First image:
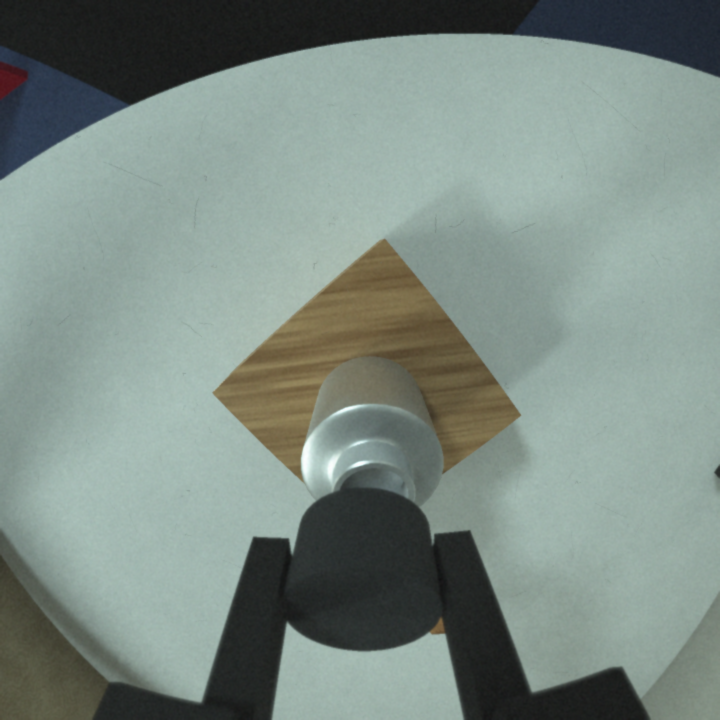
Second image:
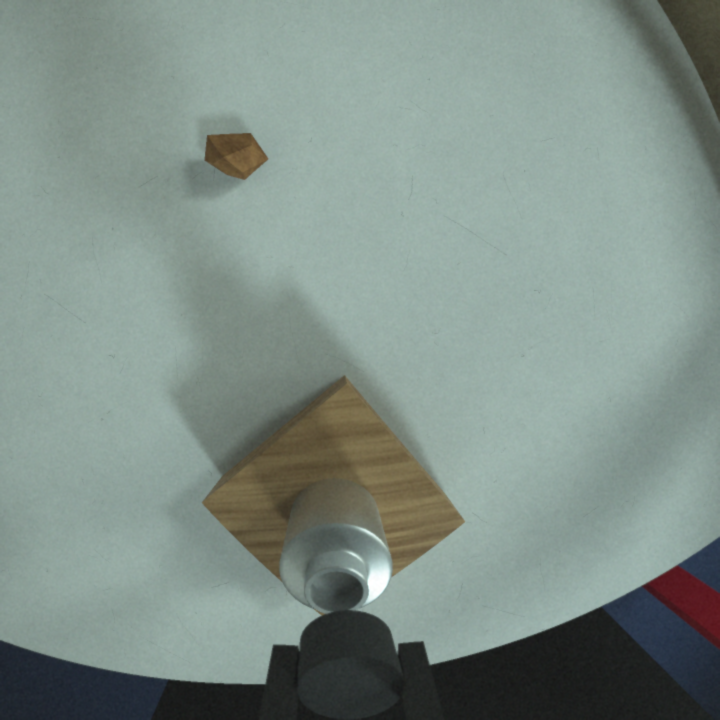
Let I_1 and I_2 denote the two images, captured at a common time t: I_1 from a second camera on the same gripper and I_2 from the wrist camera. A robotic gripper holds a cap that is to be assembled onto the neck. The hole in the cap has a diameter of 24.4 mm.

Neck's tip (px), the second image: (336,592)
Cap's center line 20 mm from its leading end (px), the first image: (361,612)
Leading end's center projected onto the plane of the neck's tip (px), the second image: (344,602)
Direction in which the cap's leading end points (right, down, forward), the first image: [0.04, -0.33, 0.94]
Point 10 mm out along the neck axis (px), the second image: (337,610)
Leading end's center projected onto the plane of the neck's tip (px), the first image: (364,481)

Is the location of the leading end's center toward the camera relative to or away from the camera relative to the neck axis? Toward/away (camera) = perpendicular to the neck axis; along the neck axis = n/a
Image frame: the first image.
Toward
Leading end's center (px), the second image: (346,643)
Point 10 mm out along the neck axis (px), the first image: (374,520)
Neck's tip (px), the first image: (373,496)
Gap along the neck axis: 21.1 mm
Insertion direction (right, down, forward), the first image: [0.01, -0.29, 0.96]
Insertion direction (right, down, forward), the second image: [-0.06, -0.05, 1.00]
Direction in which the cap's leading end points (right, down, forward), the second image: [-0.09, -0.01, 1.00]

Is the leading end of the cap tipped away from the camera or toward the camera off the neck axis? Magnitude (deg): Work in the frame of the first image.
Toward, 2°

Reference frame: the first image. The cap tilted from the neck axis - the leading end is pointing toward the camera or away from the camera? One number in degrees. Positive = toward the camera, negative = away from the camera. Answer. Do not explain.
2
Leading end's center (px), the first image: (364,536)
